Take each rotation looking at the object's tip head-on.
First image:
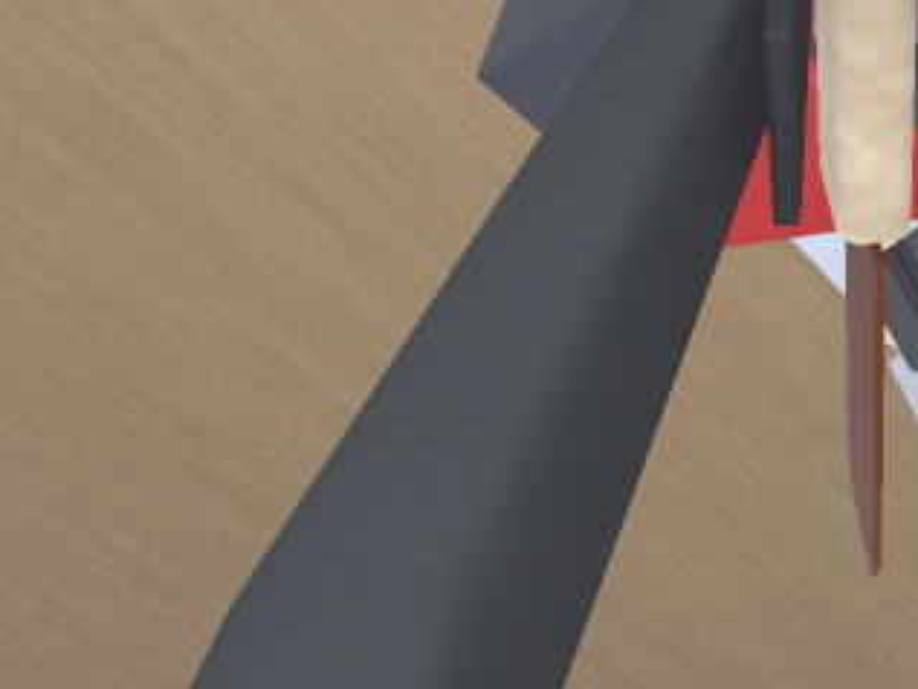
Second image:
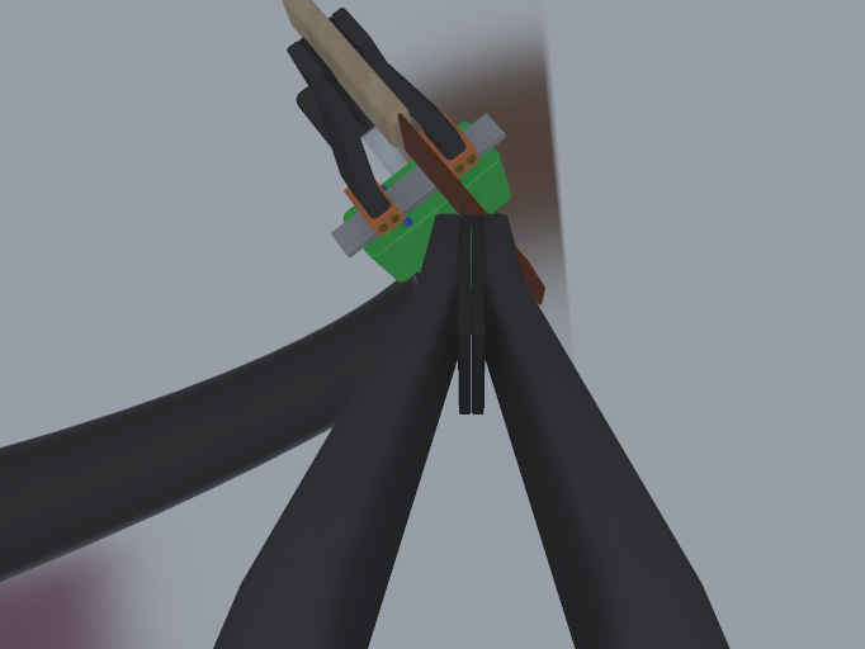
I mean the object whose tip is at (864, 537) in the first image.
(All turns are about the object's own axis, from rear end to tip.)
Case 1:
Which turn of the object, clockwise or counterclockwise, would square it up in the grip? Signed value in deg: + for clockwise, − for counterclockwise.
-12
